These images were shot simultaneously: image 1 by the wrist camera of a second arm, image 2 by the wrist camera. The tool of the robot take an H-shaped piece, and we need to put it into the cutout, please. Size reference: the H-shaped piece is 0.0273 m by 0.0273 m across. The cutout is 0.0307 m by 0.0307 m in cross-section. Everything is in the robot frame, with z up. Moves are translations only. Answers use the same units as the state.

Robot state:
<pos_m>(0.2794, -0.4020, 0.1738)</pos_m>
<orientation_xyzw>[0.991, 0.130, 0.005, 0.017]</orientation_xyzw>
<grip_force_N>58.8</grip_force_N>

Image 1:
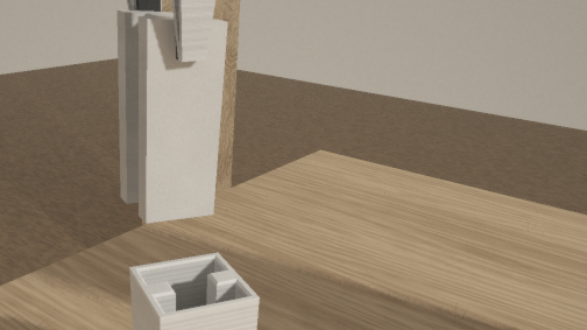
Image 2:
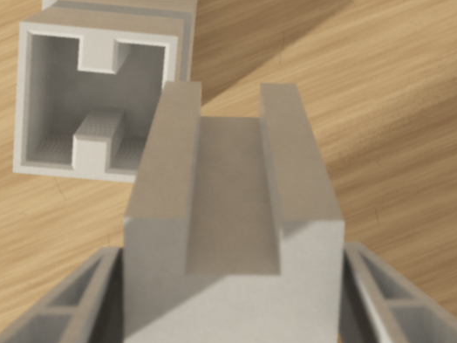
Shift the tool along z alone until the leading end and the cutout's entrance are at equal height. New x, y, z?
(0.2794, -0.4020, 0.1573)

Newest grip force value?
58.8 N

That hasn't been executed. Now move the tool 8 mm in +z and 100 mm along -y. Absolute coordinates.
(0.2794, -0.5020, 0.1818)
